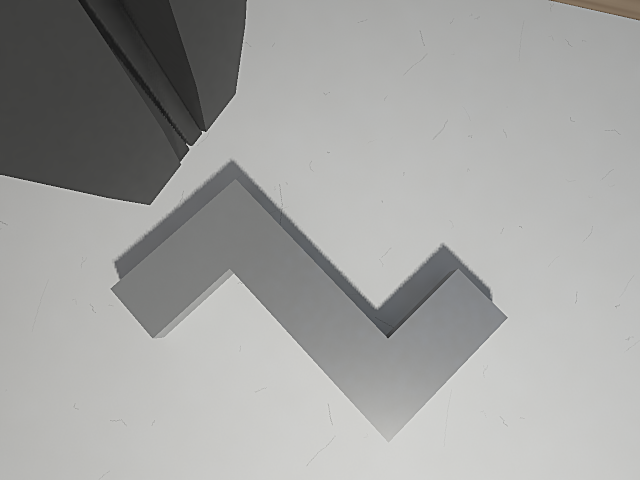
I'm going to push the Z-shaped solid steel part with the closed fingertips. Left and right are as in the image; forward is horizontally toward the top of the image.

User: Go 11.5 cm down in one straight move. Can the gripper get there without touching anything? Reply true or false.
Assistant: true
